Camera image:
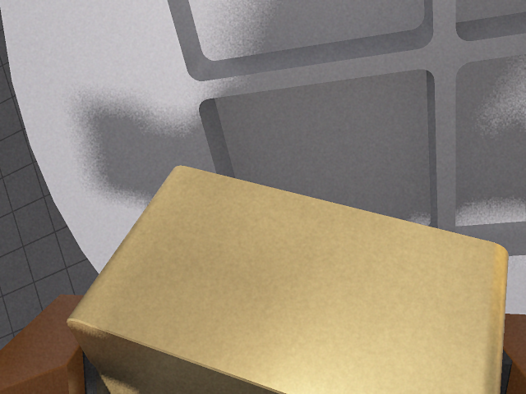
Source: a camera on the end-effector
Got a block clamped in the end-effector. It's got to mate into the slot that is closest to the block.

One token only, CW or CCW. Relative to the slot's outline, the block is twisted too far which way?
CW
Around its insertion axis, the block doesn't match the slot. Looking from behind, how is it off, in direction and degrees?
Clockwise by 13.1°
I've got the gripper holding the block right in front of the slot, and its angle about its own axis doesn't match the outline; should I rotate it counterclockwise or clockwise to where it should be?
Rotate it 13.1° counterclockwise.
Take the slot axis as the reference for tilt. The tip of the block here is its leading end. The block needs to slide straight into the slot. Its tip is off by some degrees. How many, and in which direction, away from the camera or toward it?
13.1 degrees, toward the camera.
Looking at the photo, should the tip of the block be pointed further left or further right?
It should be pointed further left.
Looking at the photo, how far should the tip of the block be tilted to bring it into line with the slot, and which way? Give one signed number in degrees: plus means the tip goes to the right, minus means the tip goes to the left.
-13.3°
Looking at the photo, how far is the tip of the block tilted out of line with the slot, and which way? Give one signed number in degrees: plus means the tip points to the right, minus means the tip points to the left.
13.3°
